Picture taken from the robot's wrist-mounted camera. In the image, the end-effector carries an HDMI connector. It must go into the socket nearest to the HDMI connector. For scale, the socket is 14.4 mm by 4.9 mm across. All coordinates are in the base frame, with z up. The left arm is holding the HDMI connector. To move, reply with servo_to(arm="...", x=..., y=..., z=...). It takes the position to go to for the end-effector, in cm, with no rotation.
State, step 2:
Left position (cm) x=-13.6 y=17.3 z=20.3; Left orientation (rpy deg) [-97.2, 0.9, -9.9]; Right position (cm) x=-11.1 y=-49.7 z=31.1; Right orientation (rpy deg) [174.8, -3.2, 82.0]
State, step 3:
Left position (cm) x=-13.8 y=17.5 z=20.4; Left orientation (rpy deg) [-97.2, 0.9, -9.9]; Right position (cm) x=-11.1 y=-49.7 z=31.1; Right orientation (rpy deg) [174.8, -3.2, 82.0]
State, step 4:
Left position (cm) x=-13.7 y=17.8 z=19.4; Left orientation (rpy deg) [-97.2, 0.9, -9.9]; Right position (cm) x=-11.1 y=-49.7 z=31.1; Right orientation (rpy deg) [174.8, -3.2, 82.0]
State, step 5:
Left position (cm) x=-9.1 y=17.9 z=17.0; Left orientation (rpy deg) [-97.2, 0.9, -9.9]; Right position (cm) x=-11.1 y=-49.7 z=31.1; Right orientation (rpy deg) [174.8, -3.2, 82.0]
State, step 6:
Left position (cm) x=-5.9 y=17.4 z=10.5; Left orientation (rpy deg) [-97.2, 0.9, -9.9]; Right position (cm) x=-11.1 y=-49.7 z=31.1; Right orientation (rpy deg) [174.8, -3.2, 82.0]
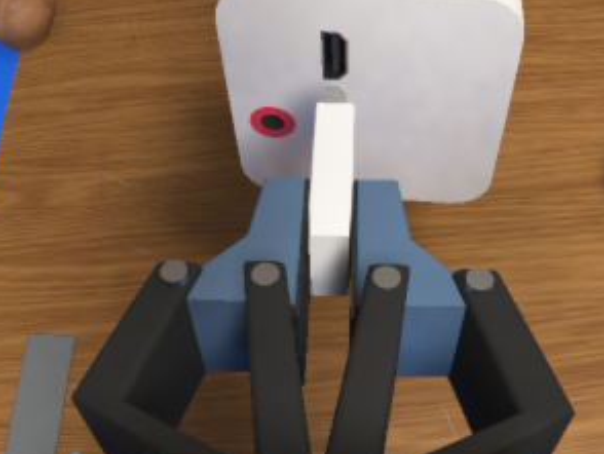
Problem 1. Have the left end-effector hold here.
servo_to(arm="left", x=-5.9, y=17.4, z=10.5)
